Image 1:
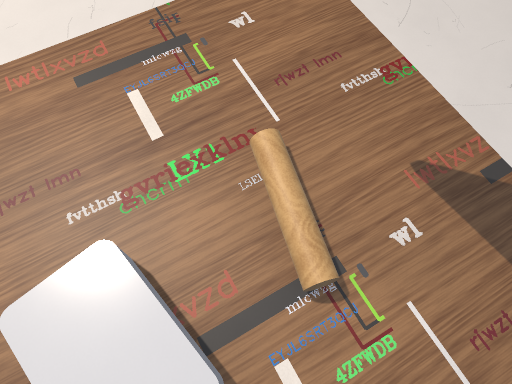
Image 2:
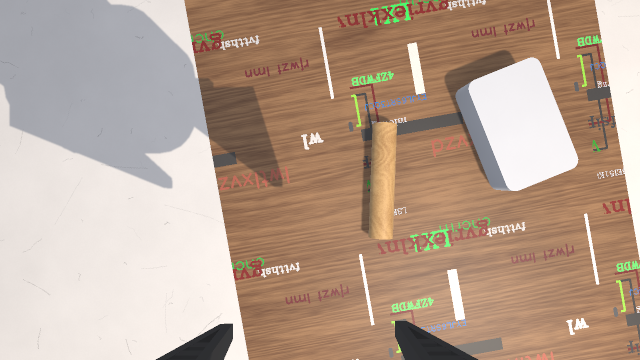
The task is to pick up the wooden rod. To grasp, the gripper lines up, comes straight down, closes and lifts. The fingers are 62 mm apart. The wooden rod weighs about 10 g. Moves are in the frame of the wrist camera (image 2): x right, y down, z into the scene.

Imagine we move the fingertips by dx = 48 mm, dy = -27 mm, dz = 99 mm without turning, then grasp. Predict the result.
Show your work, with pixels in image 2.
Open fingertips: [343, 227] and [438, 226]
Their height above the table: 23 mm
Way in: clear.
Between the pads: nothing. They close 7 mm short of it.
Answer: The fingers miss it, and close on air.

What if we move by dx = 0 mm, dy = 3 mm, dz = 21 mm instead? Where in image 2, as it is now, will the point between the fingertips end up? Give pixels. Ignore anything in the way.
[314, 318]

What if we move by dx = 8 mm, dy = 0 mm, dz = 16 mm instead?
[334, 315]

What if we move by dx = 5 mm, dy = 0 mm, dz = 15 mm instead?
[327, 315]

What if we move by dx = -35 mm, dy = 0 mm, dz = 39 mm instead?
[242, 297]

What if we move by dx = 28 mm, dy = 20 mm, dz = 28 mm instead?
[376, 349]

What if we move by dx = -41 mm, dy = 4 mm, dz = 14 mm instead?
[216, 326]

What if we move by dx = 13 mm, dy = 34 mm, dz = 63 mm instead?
[339, 346]
